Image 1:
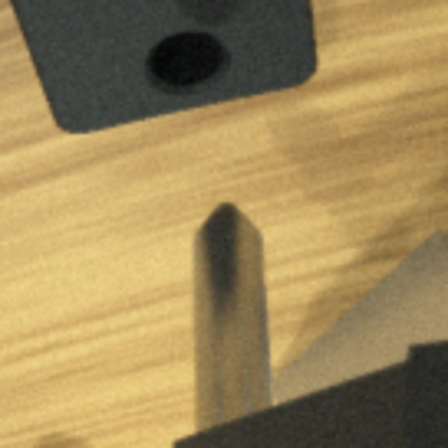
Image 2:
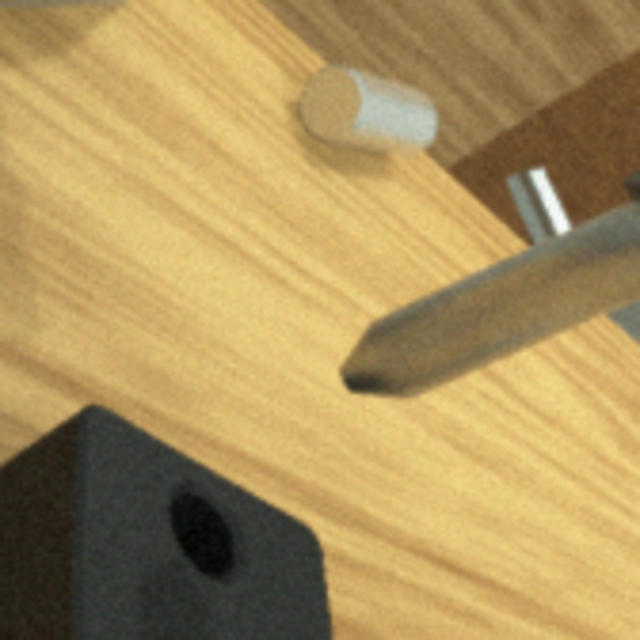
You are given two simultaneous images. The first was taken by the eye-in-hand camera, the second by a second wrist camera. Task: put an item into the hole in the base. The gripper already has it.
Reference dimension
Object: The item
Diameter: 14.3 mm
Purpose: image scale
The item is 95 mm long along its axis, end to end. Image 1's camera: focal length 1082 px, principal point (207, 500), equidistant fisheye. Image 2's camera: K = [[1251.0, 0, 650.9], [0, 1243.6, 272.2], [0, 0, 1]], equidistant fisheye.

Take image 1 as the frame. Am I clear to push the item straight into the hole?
No. Tilt the item's tail end 8° right, pivoting on its tip. Shift the item 0.7 mm left and 13.0 mm to the near side. Then guide it straight in.
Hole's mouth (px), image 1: (187, 64)
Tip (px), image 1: (226, 210)
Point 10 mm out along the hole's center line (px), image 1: (194, 93)
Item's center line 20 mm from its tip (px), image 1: (229, 286)
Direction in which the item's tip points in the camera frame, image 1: [-0.02, -0.90, 0.44]
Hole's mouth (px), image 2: (209, 531)
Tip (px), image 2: (347, 379)
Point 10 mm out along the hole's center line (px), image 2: (251, 507)
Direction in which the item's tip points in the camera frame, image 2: [-0.91, 0.41, 0.11]
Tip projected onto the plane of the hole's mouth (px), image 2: (202, 466)
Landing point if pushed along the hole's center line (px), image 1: (201, 105)

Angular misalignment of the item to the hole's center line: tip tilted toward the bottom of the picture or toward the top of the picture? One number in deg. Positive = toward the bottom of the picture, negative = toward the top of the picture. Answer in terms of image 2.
-6

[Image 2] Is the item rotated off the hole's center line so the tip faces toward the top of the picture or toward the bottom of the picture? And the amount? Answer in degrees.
6° up
